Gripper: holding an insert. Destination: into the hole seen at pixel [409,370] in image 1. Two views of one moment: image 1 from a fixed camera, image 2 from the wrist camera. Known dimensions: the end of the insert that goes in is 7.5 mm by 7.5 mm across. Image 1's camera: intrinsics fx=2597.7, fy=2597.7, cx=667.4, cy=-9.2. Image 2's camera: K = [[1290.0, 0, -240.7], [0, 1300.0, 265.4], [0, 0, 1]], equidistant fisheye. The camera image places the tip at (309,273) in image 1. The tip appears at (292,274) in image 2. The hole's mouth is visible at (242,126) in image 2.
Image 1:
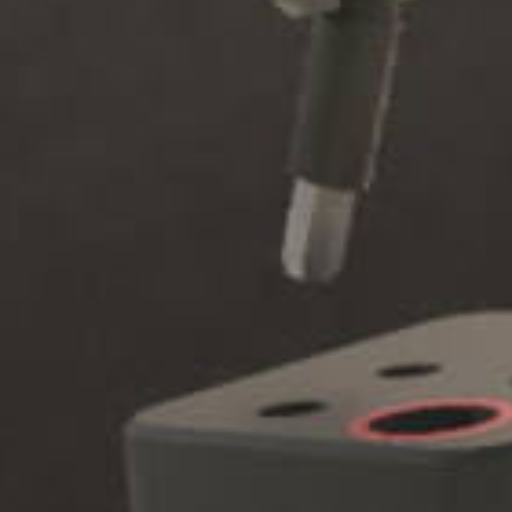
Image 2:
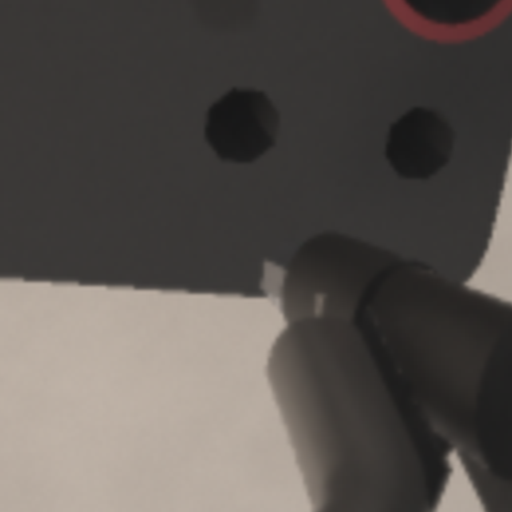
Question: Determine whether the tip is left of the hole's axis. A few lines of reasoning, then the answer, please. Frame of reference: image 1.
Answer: Tip at (309,273), hole at (409,370)
Gap along the axis ≈ 13.4 mm
Pushed straight in, it lands at (318,374)
Its miss has a component of 90.8 px left
Scale that way ≈ 7.68 px/mm
Offset = 90.8 / 7.68 = 11.8 mm
So: yes
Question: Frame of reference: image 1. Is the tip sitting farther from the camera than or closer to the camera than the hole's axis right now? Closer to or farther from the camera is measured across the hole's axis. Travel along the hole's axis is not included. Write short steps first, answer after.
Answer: Image 1: tip at (309,273), hole at (409,370)
Image 2: tip at (292,274), hole at (242,126)
Let g be the gap along the axis, d the offset away from image 1's camera, and s the offset to the right in image 1
s ≈ -11.8 mm
In image 1 it looks 14.0 mm out along the axis: 0.98 g + 0.19 d = 14.0
In image 2 it looks -4.3 mm across the axis (right is positive): -1.0 d = -4.3
Solving: g = 13.5 mm, d = 4.3 mm
So: farther
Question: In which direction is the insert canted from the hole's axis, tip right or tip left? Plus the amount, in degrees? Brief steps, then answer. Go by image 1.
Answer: Tip at (309,273)
30 mm back along its center line: (351,55)
If it were straight, that would be at (289,46)
The difference has a component of 60.6 px right
At about 7.76 px/mm, that's 60.6 / 7.76 = 7.8 mm
Its back end leans asin(7.8 / 30) = 15° that way, so its tip points left
So: left, 15°
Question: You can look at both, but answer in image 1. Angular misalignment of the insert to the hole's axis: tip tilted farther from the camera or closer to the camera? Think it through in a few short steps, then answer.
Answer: If it were straight, the insert would be seen about 81° from end-on
It's seen about 71° from end-on
Its back end leans 81 - 71 = 10° closer to the camera, so its tip points farther from the camera
So: farther
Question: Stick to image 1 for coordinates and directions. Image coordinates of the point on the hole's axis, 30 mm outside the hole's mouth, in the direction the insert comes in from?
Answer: (389,143)
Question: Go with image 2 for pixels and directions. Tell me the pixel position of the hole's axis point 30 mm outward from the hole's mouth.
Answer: (314,234)
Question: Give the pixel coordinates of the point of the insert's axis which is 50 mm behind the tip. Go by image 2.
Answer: (467,367)
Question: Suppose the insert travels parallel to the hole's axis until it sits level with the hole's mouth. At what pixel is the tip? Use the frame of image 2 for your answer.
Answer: (263,224)
